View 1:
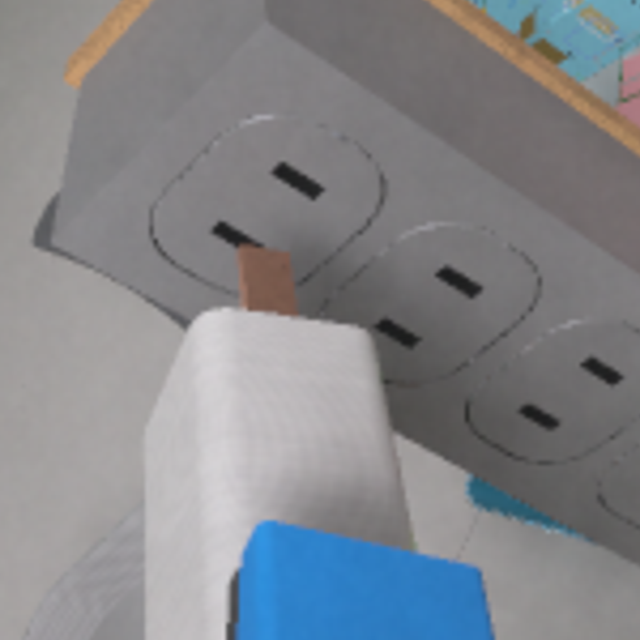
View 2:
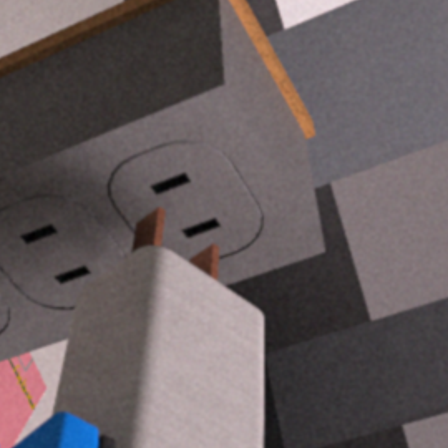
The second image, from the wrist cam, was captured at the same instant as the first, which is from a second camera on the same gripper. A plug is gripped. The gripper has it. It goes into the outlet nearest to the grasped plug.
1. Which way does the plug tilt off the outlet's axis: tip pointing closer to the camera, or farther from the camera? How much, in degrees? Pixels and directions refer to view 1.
3 degrees closer
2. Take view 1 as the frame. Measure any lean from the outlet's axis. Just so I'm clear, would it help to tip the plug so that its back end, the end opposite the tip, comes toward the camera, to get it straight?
Yes
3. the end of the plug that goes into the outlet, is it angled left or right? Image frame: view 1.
left
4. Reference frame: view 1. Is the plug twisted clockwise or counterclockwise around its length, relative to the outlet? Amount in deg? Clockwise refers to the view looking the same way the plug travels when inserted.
21 degrees counterclockwise
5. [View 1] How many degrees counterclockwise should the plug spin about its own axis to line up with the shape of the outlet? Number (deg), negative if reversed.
-21
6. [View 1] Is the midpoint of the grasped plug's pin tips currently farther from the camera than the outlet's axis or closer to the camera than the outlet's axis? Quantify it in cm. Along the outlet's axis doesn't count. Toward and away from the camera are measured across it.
0.3 cm farther
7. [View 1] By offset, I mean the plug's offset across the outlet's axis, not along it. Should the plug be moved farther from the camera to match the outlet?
No
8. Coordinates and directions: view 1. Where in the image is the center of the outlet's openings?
(266, 210)
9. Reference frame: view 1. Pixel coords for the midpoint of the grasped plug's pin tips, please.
(246, 285)
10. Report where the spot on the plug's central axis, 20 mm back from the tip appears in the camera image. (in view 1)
(260, 420)
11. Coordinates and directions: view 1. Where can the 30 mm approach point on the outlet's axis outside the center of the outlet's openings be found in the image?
(270, 393)
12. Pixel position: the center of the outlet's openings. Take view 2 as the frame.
(186, 206)
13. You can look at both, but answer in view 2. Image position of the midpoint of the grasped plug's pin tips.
(178, 233)
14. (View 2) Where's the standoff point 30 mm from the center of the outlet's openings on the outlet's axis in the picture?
(186, 336)
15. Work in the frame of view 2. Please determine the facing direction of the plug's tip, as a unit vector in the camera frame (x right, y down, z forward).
[0.11, -0.57, 0.81]
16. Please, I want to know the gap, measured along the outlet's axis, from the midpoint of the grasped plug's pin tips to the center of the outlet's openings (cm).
1.1
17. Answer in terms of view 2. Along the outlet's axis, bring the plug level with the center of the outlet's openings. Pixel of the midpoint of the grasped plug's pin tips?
(178, 192)
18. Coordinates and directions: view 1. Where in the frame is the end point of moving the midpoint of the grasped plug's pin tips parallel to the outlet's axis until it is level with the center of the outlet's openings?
(246, 226)
